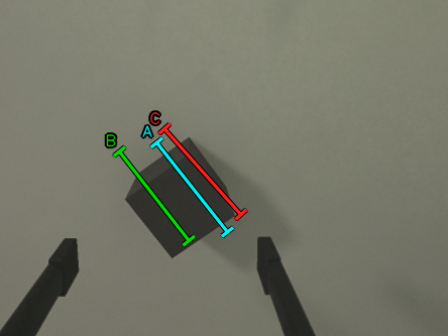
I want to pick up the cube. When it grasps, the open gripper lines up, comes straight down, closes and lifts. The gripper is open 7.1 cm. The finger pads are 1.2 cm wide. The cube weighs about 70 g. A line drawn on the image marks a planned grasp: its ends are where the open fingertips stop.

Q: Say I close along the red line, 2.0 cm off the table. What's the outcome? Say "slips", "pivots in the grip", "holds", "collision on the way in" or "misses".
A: holds
